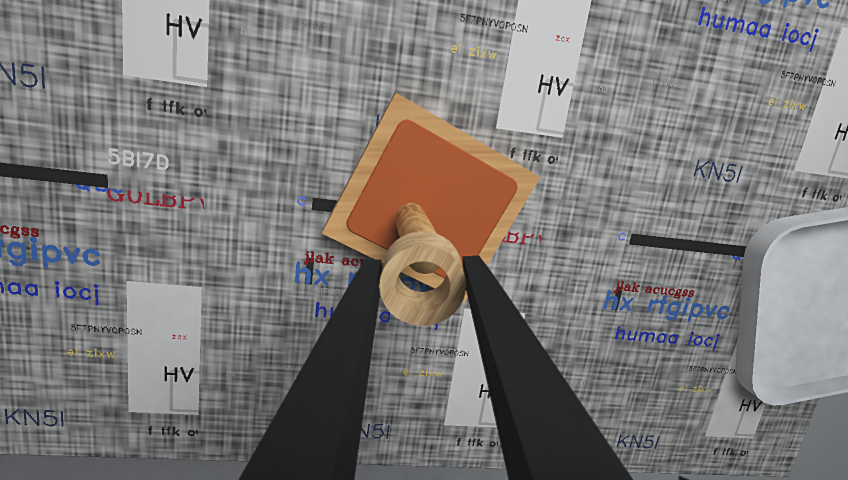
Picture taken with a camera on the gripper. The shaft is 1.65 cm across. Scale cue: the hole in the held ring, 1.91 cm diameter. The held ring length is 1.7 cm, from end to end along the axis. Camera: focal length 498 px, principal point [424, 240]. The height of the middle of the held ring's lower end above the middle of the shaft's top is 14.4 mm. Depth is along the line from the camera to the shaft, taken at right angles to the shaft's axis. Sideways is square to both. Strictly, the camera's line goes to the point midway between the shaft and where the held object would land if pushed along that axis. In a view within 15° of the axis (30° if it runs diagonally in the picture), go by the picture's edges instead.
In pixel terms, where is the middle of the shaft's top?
[426, 255]
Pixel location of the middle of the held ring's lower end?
[422, 269]
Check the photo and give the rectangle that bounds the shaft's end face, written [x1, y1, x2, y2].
[406, 235, 445, 273]
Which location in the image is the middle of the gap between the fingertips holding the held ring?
[422, 266]
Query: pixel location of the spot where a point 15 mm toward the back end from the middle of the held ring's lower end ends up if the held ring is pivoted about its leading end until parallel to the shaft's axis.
[427, 283]
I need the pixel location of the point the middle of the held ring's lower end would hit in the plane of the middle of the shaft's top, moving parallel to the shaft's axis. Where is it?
[418, 257]
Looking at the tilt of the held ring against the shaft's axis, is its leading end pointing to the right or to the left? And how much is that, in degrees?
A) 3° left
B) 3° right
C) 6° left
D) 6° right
D
